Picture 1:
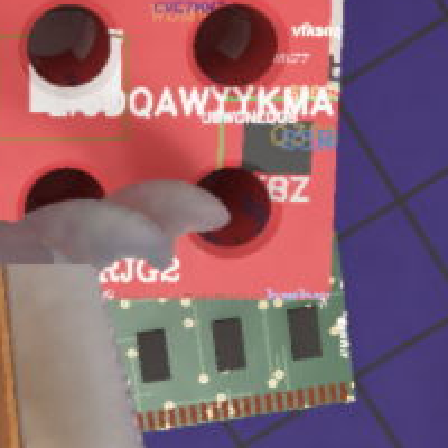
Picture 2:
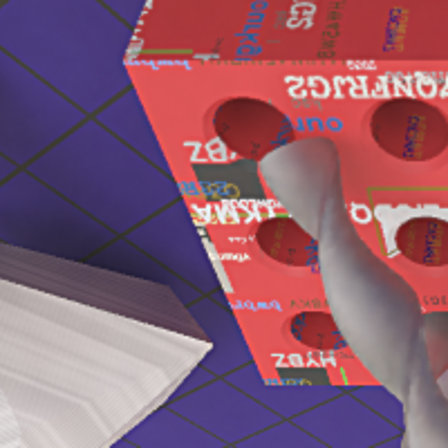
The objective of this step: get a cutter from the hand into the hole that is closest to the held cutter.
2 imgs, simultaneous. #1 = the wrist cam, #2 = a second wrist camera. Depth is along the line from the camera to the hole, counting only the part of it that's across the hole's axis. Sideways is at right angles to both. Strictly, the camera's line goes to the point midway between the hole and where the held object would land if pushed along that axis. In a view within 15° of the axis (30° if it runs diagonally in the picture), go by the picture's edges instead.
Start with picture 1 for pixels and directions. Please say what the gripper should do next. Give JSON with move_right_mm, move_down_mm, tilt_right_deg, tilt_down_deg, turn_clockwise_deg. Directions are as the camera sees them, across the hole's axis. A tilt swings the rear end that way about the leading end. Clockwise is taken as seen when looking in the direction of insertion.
{"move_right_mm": 7.5, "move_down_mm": 0.6, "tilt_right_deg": 28, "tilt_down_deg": 8, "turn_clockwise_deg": 0}
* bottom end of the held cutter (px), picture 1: (188, 212)
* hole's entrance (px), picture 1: (231, 209)
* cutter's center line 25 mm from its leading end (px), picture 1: (138, 230)
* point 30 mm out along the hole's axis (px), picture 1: (286, 270)
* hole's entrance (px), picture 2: (252, 136)
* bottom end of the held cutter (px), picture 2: (296, 154)
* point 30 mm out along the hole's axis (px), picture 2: (215, 272)
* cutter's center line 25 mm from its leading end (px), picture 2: (355, 268)
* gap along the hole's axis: 3.6 mm
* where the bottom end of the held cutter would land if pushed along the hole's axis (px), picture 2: (299, 139)
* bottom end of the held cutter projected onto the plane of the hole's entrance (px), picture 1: (183, 205)

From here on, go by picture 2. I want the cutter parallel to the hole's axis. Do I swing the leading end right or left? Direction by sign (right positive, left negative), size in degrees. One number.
29

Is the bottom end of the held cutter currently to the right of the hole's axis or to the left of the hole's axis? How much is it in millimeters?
right, 7.1 mm
